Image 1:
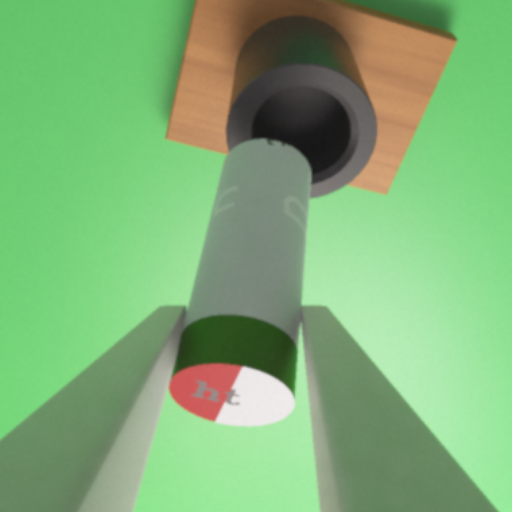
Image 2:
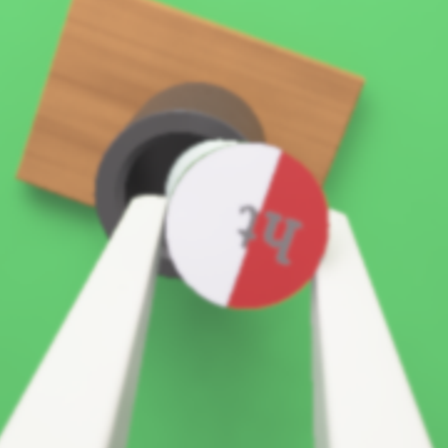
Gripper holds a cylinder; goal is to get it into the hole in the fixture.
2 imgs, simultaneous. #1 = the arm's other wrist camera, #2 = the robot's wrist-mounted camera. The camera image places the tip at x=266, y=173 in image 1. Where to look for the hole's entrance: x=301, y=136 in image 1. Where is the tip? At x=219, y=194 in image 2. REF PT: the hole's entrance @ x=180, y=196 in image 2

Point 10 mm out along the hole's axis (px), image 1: x=303, y=152
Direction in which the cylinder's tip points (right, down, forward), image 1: [0.10, -0.67, 0.73]
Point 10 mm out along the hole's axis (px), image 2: x=176, y=208
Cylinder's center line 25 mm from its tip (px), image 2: x=228, y=203
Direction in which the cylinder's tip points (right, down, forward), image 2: [-0.07, 0.02, 1.00]
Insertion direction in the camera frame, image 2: [0.05, -0.19, 0.98]
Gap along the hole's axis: 12.6 mm
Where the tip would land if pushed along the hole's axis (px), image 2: x=222, y=179
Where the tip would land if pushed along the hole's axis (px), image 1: x=267, y=152

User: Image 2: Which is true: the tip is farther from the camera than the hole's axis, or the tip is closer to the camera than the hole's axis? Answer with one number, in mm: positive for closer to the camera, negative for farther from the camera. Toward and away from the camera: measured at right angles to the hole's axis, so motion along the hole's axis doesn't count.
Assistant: +7.0

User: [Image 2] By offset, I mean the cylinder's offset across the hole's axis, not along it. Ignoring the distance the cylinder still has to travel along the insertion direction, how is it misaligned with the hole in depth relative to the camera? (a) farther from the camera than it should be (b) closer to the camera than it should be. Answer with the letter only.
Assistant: b

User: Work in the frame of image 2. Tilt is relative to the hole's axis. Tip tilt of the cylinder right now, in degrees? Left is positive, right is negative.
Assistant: +3°

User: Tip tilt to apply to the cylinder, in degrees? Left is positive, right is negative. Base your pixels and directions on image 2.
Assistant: -3°

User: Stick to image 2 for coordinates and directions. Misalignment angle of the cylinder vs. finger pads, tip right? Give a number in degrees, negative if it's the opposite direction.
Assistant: -6

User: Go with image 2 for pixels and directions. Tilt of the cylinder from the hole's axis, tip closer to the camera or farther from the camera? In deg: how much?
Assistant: 13° farther
